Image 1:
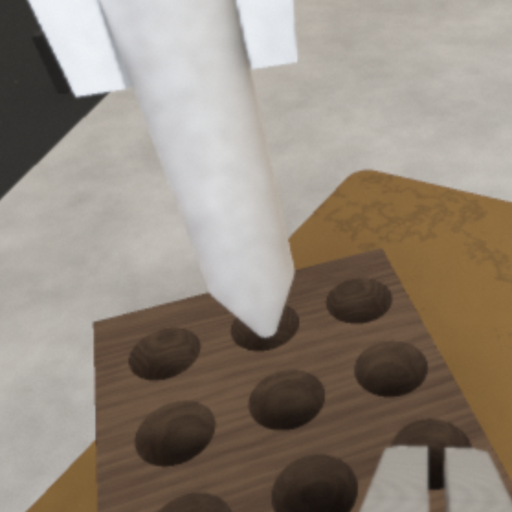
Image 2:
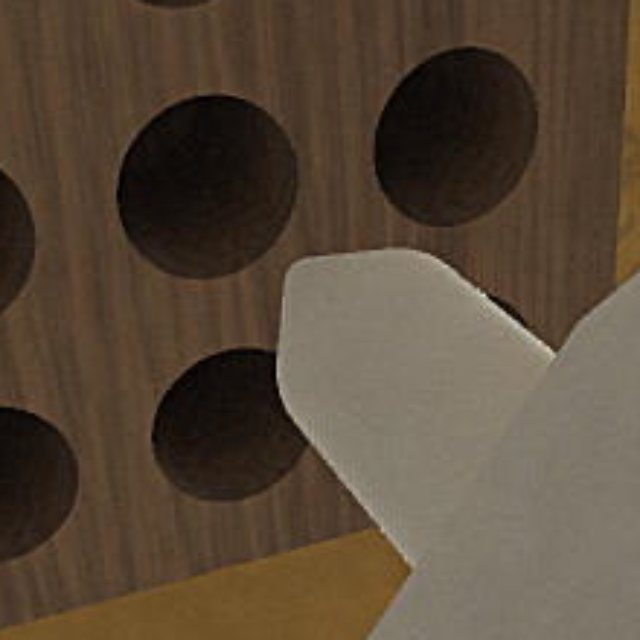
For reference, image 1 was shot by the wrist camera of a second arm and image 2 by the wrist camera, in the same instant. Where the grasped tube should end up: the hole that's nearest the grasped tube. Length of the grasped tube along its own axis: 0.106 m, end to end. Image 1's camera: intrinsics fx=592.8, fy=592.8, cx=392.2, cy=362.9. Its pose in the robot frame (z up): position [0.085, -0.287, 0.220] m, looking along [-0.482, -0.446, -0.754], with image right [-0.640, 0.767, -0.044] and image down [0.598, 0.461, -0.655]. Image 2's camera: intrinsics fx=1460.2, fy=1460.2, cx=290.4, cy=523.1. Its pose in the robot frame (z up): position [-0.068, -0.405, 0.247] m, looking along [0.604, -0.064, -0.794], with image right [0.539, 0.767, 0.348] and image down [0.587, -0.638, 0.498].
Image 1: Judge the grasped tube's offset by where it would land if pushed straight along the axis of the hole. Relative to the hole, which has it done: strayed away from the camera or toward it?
toward
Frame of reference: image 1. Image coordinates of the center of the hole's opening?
[287, 398]
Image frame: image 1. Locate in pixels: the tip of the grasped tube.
[266, 330]
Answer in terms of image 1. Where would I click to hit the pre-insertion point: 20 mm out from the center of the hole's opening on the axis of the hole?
[275, 359]
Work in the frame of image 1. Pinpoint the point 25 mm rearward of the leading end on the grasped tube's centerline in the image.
[247, 263]
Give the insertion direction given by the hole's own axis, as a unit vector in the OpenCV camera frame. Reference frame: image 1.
[0.04, 0.66, 0.75]
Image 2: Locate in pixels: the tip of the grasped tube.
[307, 280]
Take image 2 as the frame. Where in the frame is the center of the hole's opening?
[209, 190]
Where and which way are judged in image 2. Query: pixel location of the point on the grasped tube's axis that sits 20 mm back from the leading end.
[375, 349]
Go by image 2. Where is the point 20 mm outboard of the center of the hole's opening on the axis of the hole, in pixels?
[258, 241]
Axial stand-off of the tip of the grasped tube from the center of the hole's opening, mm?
34.2 mm
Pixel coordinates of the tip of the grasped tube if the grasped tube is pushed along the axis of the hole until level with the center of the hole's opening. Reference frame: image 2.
[217, 188]
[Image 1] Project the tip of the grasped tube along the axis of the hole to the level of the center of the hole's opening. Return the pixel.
[287, 401]
